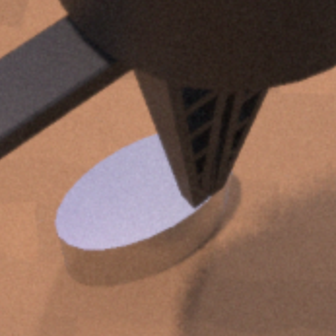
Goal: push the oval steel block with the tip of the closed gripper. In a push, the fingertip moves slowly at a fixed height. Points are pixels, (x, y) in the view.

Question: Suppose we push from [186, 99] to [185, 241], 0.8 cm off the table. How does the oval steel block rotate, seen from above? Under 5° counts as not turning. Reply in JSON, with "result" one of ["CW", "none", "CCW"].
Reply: {"result": "CW"}
